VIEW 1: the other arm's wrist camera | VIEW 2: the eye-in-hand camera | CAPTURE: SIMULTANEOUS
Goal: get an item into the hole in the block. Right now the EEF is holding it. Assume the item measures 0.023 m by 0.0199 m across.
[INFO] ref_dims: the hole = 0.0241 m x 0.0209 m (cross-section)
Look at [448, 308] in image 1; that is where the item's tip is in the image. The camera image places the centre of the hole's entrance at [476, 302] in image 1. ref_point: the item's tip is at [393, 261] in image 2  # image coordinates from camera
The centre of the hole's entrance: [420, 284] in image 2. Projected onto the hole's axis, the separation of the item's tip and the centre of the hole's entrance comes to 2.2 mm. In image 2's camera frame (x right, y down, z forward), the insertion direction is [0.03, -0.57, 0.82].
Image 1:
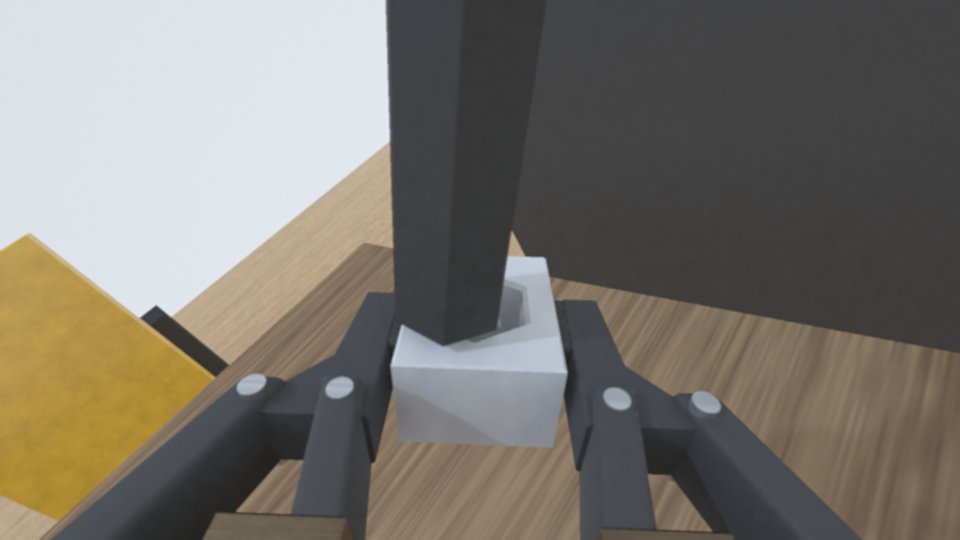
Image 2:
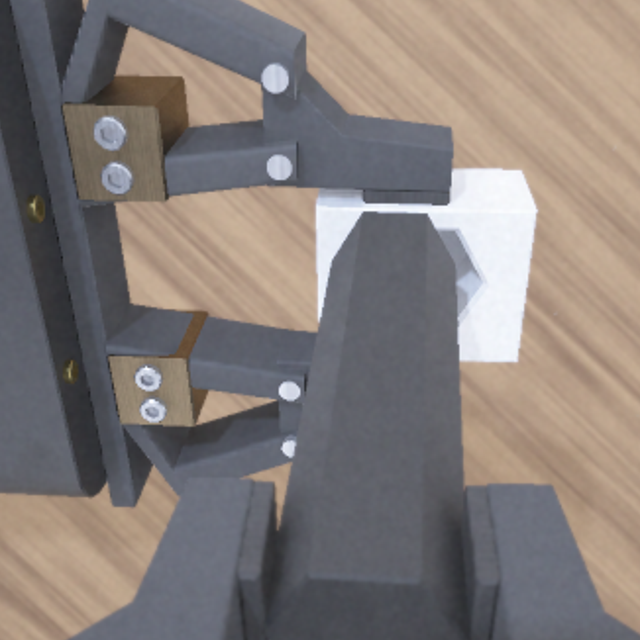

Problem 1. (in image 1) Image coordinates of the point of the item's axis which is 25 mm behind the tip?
[455, 199]

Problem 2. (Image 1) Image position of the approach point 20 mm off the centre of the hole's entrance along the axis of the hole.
[478, 219]

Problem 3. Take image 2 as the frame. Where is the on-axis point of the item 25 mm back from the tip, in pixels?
[387, 333]

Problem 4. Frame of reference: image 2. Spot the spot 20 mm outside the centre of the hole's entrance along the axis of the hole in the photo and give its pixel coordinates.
[424, 335]

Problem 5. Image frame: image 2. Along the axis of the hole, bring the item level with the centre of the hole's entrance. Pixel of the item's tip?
[393, 256]

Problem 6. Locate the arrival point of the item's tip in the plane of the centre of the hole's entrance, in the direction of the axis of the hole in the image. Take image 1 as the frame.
[448, 316]

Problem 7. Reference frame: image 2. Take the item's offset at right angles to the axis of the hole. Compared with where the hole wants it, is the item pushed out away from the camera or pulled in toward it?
Pulled in

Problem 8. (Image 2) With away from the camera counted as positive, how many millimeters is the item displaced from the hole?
-6.1 mm

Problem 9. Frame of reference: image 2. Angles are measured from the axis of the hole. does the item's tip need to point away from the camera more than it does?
yes

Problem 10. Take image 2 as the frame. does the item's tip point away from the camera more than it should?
no

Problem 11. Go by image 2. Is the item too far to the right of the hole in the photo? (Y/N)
N

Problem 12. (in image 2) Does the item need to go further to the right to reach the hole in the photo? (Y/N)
Y

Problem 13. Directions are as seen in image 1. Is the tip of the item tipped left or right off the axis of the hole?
left

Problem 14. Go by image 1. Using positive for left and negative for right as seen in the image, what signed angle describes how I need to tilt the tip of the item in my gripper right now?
-3°
